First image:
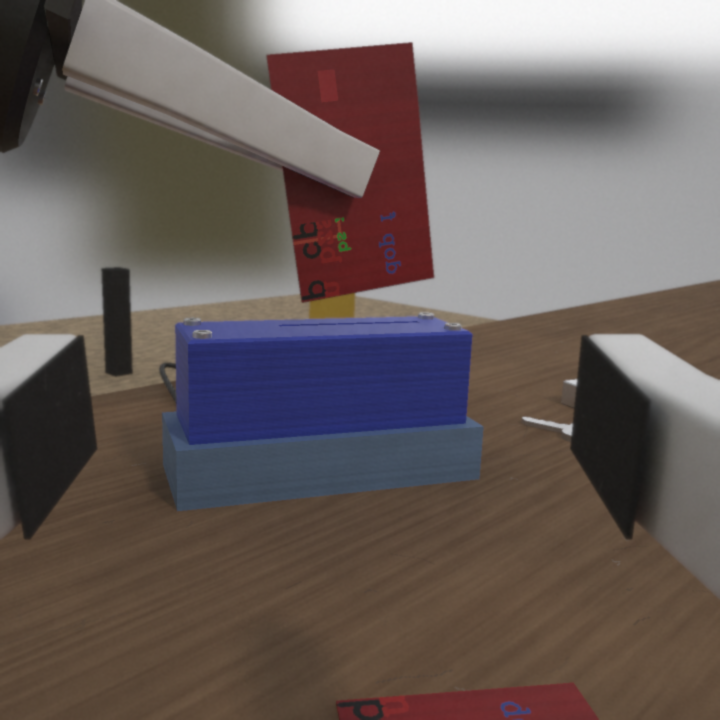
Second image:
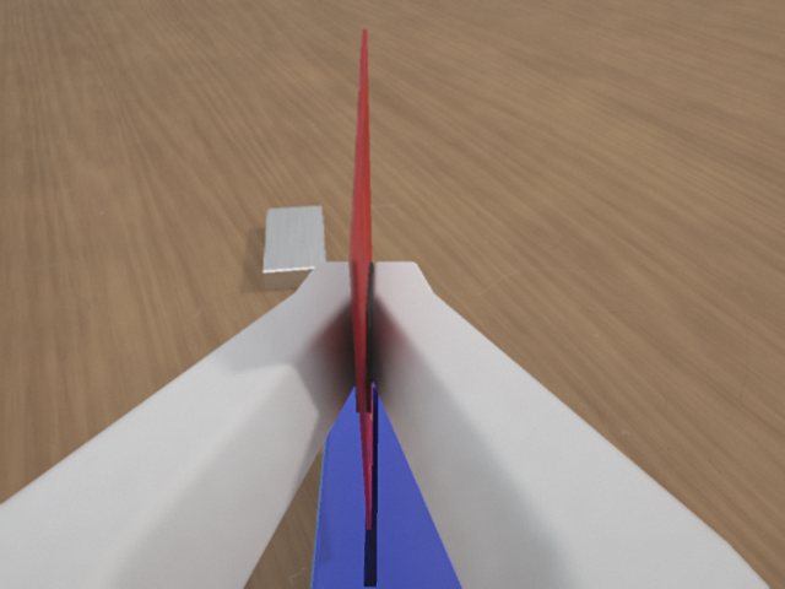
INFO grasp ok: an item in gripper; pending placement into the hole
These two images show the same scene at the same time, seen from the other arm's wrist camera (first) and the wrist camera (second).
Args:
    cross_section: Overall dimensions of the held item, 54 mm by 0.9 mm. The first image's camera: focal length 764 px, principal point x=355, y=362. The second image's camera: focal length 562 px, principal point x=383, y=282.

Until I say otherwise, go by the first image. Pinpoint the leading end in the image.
x=369, y=290
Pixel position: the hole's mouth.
x=350, y=323
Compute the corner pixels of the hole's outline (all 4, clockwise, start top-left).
x=277, y=324, x=416, y=321, x=419, y=322, x=279, y=326
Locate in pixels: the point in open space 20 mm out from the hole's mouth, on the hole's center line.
x=352, y=270
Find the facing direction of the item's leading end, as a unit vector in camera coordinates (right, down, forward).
[0.12, 0.95, 0.28]
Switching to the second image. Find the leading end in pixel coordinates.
x=370, y=418
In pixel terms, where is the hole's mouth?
x=372, y=471
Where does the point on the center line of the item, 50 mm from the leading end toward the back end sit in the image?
x=366, y=289
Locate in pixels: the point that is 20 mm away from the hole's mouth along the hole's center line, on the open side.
x=371, y=423
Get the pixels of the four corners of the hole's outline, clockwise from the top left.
x=368, y=386, x=378, y=386, x=376, y=587, x=363, y=587
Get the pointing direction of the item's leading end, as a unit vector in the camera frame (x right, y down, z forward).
[0.00, 0.66, 0.75]
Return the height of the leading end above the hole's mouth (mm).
12.6 mm
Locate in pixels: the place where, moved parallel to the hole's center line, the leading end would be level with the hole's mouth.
x=371, y=447
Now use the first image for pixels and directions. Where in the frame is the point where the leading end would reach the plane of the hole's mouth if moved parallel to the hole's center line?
x=368, y=322
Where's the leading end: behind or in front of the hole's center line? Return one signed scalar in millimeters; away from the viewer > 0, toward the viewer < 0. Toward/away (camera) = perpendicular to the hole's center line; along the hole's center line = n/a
2.8
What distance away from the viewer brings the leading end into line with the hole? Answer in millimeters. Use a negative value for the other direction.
-2.8
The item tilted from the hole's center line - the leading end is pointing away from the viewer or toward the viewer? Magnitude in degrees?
Away, 3°
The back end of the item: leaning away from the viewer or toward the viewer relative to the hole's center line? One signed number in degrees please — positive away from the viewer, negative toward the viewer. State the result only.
-3
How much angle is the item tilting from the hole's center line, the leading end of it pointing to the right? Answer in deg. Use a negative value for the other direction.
9
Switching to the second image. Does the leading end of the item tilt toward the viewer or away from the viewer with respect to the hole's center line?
Away
